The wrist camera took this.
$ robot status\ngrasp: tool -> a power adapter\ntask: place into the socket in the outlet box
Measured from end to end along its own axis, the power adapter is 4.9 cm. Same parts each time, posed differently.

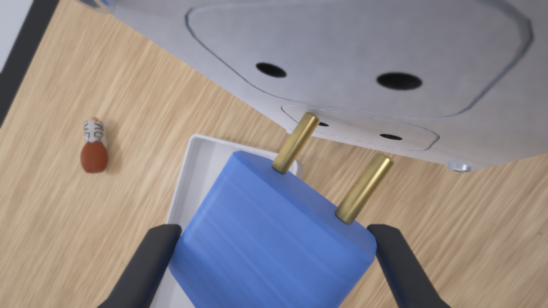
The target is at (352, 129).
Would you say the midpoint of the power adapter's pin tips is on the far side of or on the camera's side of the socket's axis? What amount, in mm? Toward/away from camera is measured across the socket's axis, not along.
Camera's side, 11.1 mm
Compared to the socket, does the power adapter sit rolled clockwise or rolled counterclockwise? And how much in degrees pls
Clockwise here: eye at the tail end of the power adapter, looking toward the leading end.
Counterclockwise, 1°
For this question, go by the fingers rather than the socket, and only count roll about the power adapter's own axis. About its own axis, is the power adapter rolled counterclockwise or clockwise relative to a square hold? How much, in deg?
Counterclockwise, 31°
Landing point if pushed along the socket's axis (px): (351, 118)

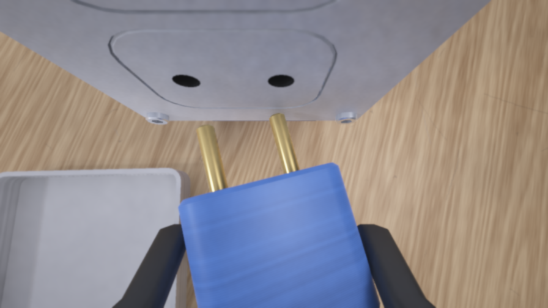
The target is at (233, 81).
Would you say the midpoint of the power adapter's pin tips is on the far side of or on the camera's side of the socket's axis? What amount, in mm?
Far side, 14.1 mm
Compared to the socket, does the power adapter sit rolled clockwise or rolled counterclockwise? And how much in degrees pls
Clockwise, 16°
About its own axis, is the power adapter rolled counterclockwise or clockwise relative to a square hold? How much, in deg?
Clockwise, 16°
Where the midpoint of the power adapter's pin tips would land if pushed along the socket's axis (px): (242, 107)

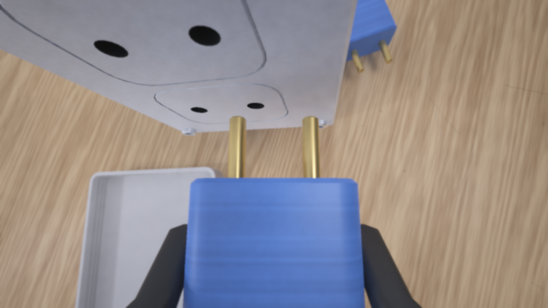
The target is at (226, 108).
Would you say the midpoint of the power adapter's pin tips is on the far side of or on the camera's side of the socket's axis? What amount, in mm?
Camera's side, 13.2 mm
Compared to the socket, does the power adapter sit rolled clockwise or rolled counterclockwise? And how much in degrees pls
Clockwise, 11°
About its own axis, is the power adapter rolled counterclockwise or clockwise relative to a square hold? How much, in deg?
0°
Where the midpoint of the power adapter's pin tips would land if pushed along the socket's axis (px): (274, 92)

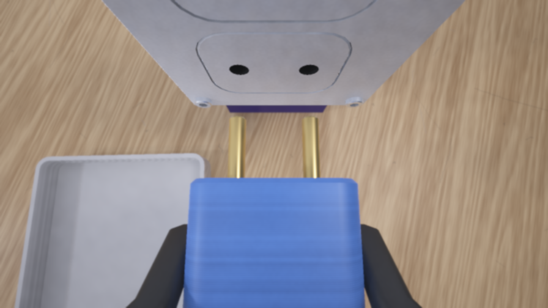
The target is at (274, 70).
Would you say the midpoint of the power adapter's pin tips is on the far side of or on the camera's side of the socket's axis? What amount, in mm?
0.0 mm
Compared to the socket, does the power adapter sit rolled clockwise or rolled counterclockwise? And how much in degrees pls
0°
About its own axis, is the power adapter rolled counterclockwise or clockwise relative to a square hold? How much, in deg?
0°
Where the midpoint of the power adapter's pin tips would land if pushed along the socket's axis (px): (274, 70)

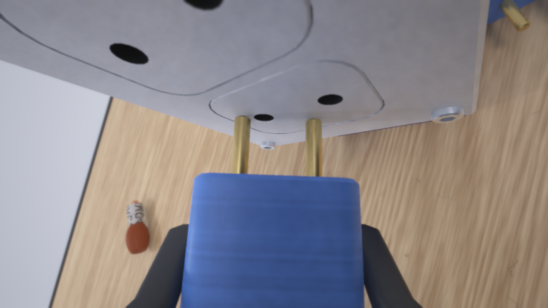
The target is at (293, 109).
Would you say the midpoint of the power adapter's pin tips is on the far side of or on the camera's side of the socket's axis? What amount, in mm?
Far side, 6.2 mm
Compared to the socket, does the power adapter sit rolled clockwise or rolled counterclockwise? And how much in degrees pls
Clockwise, 39°
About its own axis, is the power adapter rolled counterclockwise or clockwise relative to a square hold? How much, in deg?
Clockwise, 1°
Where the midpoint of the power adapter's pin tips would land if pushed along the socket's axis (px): (278, 118)

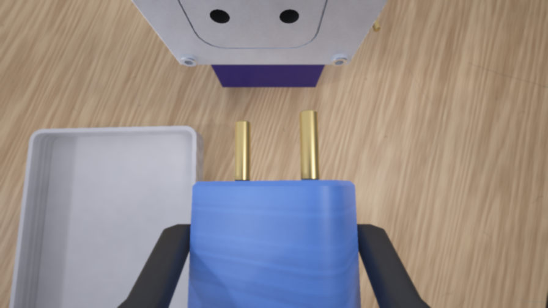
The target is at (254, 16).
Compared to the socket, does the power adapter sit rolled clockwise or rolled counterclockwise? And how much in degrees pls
Counterclockwise, 28°
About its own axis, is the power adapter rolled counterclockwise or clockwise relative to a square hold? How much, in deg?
Counterclockwise, 28°
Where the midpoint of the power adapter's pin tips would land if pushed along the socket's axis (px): (273, 17)

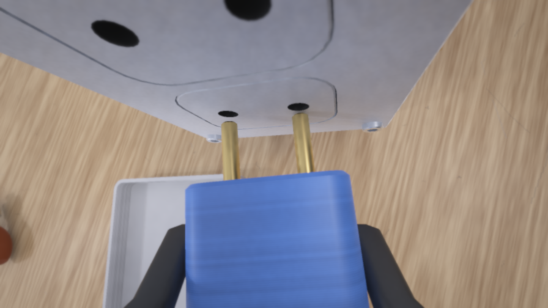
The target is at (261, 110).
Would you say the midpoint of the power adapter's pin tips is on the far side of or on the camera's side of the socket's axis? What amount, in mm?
Far side, 2.2 mm
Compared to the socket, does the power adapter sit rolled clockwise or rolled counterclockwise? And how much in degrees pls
Clockwise, 10°
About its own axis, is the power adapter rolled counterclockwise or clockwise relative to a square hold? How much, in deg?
Counterclockwise, 5°
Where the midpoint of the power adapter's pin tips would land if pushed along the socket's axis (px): (264, 113)

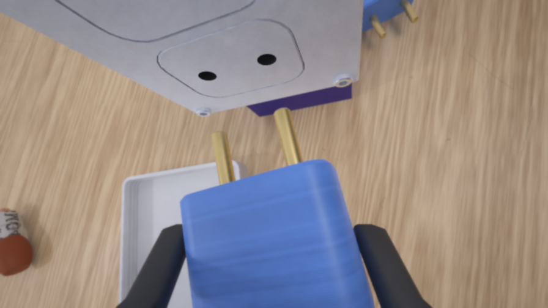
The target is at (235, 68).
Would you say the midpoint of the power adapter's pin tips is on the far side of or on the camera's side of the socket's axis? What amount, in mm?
Camera's side, 1.0 mm
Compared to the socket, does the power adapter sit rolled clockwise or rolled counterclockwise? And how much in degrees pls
0°
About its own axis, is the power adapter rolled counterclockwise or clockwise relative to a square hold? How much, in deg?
Counterclockwise, 19°
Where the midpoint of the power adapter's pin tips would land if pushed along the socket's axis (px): (245, 66)
